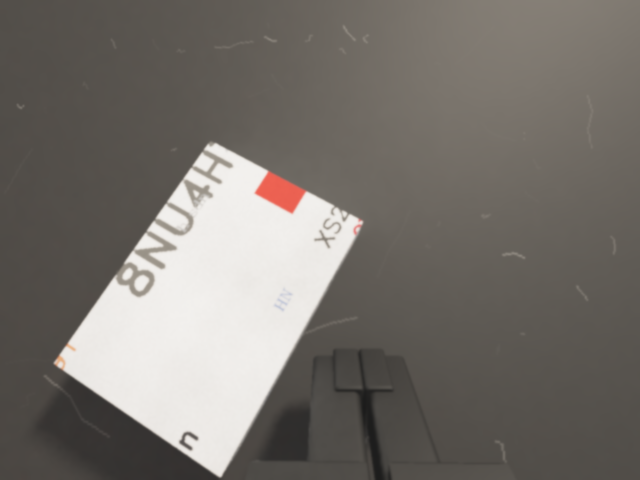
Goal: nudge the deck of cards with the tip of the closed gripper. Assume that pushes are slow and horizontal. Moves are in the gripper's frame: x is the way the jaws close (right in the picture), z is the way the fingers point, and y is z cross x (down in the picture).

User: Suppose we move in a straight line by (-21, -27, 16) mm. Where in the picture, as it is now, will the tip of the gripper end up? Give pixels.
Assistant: (293, 271)

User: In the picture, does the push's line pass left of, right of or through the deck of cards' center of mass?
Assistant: Right of it

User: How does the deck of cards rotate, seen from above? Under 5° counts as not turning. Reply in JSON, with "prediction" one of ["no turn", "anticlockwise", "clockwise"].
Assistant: {"prediction": "anticlockwise"}

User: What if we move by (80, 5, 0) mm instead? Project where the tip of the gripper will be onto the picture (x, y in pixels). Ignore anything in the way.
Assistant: (610, 384)

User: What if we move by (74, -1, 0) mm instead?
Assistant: (595, 369)
